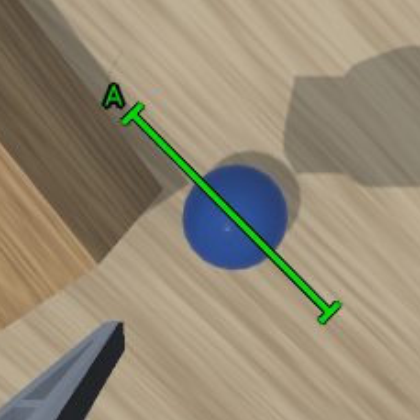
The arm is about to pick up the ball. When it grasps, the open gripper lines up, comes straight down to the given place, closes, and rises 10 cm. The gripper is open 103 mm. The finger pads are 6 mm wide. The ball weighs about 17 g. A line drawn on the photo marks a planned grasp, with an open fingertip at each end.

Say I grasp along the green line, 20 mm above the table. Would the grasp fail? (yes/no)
no
